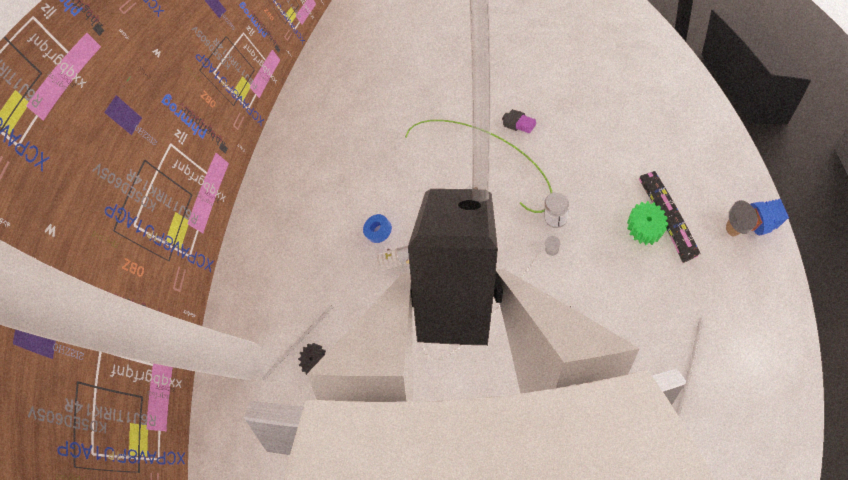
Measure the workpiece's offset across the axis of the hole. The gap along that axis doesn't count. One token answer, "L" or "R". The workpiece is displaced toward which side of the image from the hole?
R
